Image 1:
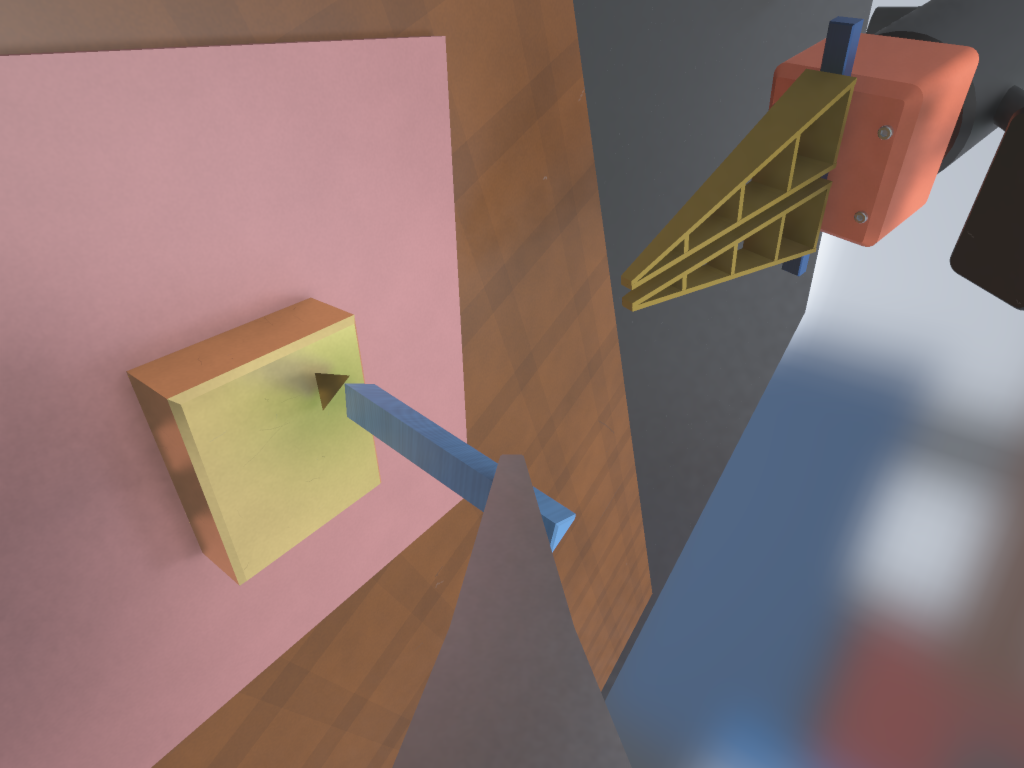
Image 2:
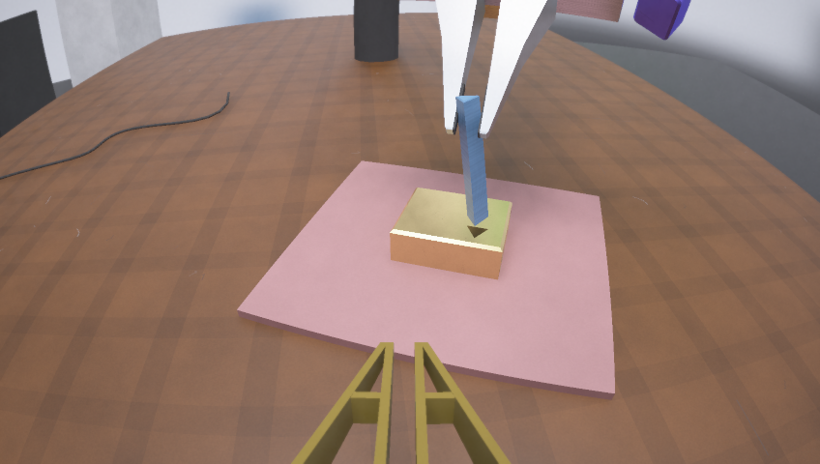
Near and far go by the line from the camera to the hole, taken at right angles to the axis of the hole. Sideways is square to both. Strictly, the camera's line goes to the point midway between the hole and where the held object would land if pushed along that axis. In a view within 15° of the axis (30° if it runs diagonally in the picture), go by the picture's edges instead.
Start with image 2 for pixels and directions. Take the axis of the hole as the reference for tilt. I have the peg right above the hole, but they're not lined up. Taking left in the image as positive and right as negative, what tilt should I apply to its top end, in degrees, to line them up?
-9°

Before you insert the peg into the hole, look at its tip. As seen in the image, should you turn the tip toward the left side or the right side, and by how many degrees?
The left side, 9 degrees

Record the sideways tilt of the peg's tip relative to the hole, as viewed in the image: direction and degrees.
Right, 9°

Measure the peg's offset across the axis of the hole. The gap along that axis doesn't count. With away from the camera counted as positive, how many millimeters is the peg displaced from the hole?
-2 mm

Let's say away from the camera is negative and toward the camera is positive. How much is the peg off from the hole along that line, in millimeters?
+2 mm
